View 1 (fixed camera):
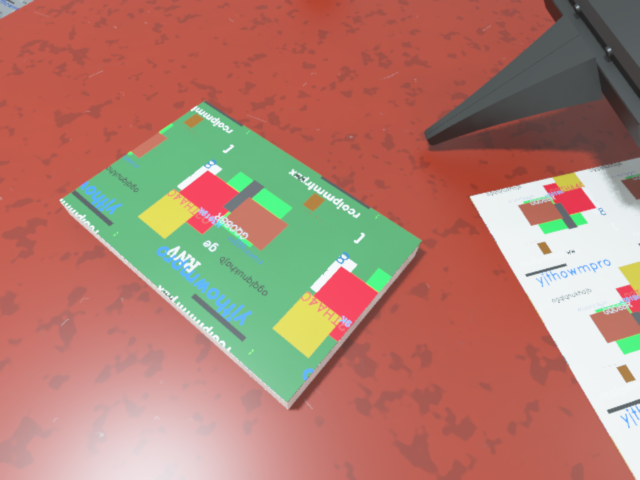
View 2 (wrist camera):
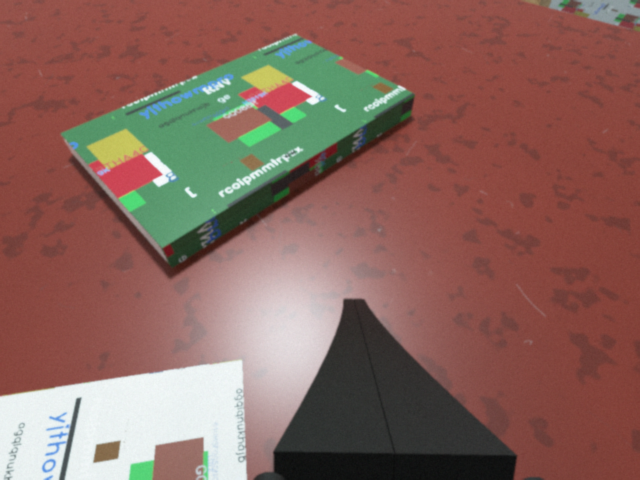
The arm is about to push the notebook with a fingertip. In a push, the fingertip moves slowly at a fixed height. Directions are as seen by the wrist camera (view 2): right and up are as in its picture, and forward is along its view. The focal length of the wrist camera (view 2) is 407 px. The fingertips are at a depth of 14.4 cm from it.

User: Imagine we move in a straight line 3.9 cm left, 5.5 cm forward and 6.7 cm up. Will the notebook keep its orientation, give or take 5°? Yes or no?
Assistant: Yes

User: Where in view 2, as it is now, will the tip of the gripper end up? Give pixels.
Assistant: (264, 150)

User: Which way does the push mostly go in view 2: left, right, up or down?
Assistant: up
